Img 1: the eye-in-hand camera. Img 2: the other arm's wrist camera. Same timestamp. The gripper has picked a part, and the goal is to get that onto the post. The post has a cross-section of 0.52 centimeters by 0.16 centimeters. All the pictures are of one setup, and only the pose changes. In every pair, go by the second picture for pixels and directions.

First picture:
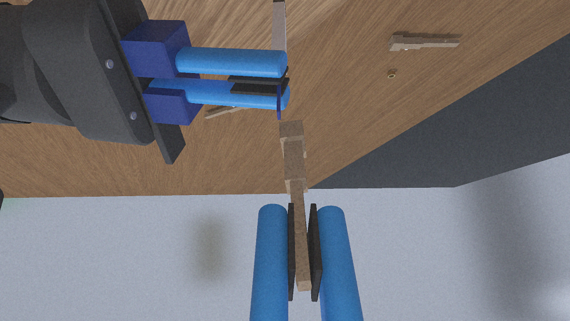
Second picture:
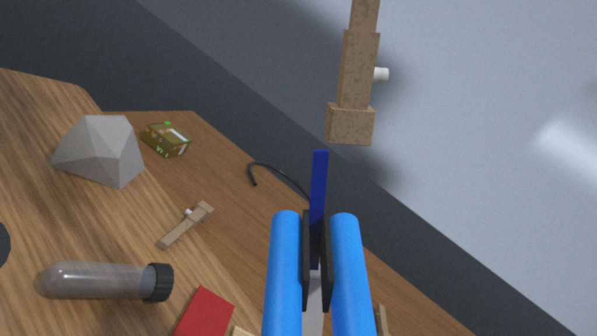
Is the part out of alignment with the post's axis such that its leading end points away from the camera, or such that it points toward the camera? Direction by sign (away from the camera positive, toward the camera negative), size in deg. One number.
-2

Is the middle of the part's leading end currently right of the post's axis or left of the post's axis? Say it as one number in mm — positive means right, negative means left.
8.2

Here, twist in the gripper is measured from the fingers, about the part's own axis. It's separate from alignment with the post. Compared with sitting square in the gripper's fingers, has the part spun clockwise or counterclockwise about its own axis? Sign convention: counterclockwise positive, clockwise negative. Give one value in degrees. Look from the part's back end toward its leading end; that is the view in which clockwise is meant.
10

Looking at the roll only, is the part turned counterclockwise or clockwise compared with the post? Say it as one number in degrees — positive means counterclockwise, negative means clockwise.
3

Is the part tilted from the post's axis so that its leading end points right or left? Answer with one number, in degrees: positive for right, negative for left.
-2
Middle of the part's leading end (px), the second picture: [346, 140]
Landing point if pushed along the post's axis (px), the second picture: [345, 145]
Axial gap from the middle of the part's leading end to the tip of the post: 1.9 mm

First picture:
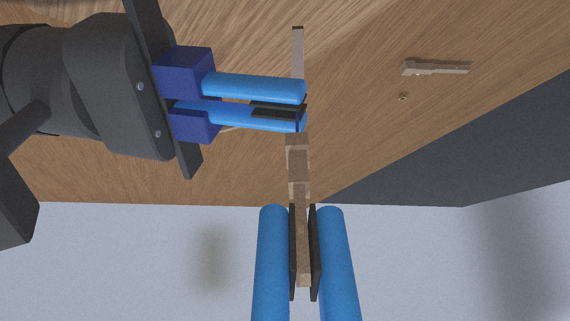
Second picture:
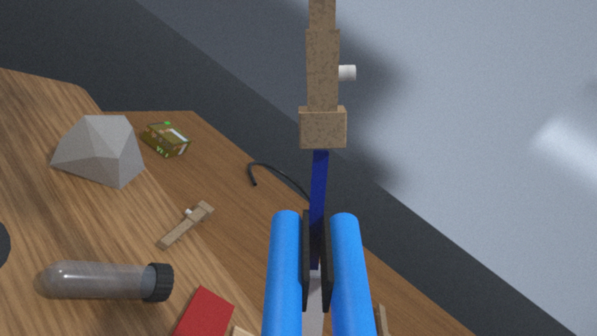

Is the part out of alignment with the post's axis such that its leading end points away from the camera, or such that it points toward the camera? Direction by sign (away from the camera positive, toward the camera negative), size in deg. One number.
-2

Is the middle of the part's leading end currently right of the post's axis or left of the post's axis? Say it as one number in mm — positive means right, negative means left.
0.0

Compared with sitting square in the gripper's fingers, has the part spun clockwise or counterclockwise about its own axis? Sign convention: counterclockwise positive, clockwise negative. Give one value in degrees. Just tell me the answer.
6

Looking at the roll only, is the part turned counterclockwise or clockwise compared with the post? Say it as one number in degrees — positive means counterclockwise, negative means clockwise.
0

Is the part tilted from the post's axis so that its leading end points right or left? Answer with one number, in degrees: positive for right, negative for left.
4
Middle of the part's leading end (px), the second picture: [321, 143]
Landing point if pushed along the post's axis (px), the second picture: [321, 149]
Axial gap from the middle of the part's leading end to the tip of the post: 2.1 mm
